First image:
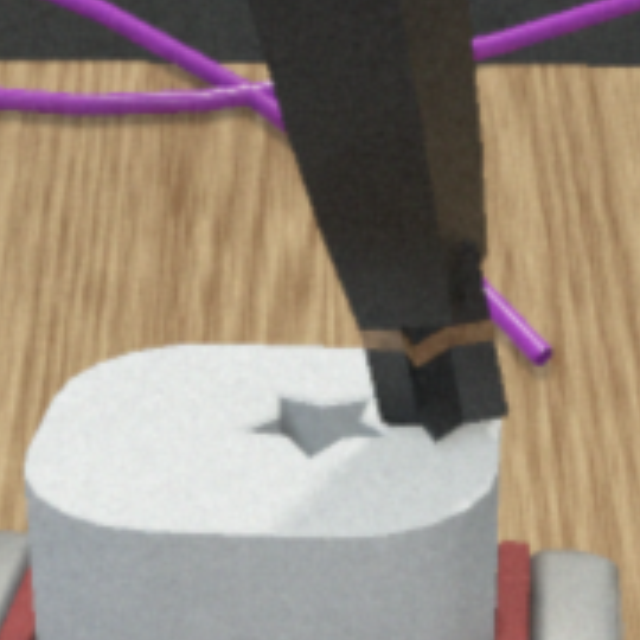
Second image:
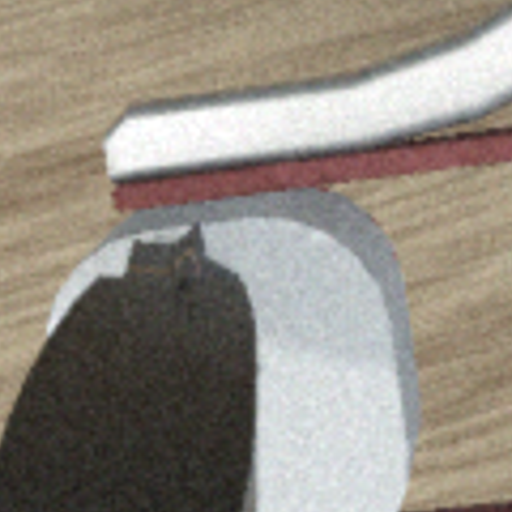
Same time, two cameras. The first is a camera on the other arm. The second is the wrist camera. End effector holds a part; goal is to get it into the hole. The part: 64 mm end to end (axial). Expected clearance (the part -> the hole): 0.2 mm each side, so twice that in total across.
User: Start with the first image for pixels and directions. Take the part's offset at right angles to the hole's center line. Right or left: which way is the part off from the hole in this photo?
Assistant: It's off to the right.
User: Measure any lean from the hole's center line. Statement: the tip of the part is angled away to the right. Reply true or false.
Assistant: true
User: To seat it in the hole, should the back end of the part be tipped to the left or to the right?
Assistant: right
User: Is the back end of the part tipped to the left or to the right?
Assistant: left
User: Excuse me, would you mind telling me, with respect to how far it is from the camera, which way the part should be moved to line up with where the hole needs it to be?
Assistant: Farther from the camera
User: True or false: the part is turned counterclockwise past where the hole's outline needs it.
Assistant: False
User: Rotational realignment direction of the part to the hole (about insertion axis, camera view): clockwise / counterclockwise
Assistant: counterclockwise
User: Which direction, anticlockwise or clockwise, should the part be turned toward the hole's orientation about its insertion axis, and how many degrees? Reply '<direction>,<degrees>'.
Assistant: anticlockwise,10
